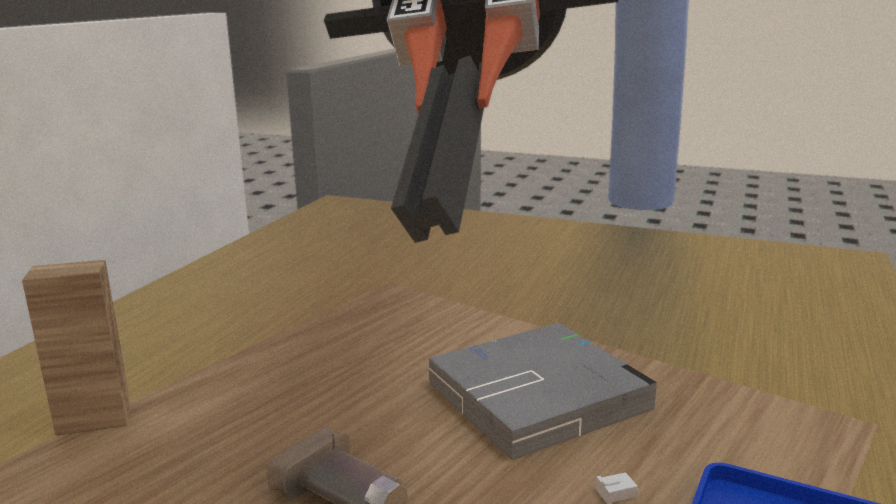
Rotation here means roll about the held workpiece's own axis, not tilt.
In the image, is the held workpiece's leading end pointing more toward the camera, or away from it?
Toward

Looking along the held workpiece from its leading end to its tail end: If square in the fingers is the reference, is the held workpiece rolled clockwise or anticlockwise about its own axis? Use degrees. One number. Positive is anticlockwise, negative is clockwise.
+16
